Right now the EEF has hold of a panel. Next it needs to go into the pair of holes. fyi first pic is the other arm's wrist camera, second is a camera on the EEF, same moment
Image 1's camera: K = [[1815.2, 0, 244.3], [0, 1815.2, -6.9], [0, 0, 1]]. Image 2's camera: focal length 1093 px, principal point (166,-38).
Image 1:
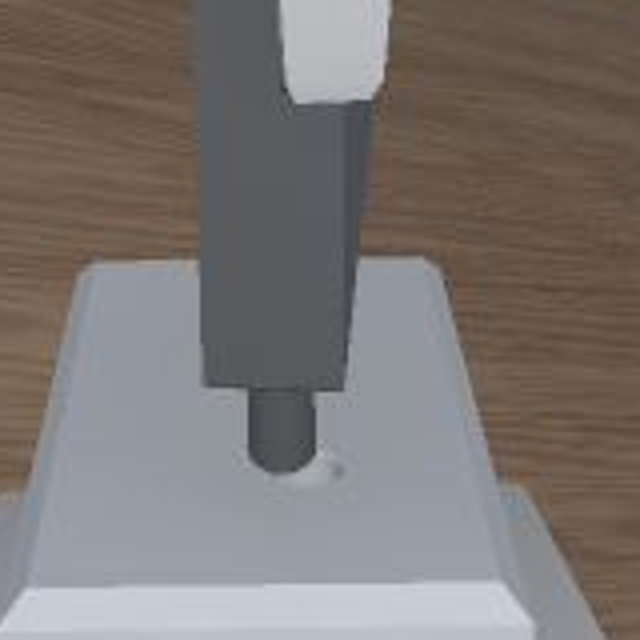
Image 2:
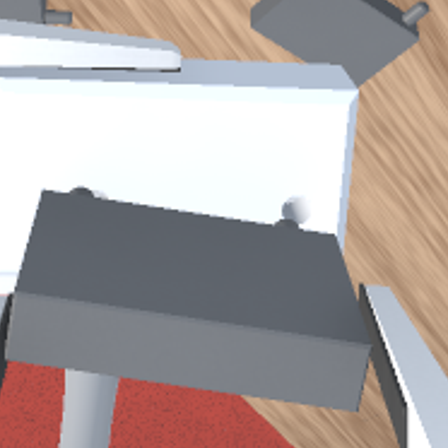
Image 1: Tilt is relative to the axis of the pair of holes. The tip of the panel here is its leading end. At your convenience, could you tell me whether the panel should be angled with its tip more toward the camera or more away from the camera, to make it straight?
Toward
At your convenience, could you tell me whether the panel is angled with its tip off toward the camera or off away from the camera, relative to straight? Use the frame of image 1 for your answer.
Away
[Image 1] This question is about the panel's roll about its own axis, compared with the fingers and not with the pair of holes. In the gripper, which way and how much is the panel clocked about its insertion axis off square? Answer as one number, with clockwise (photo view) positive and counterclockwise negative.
11°
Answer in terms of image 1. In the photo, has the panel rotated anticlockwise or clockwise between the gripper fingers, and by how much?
It has rotated 11° clockwise between the fingers.
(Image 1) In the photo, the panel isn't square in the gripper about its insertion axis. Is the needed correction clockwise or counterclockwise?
Counterclockwise
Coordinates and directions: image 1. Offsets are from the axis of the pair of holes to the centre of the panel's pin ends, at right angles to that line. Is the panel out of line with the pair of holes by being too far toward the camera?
Yes
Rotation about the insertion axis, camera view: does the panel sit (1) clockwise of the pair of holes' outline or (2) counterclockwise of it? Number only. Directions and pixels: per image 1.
1
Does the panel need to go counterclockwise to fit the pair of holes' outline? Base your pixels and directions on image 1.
Yes
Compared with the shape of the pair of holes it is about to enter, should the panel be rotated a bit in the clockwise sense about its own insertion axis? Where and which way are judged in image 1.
No
